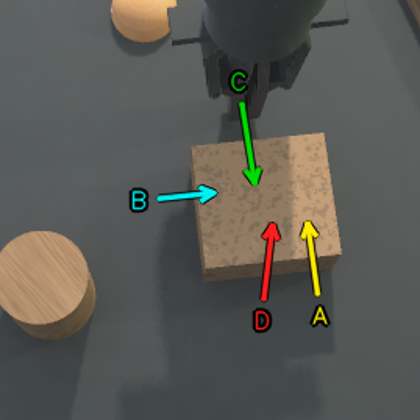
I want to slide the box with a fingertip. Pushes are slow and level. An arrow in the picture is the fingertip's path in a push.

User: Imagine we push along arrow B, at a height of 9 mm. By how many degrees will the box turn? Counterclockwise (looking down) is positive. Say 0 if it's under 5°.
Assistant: -6
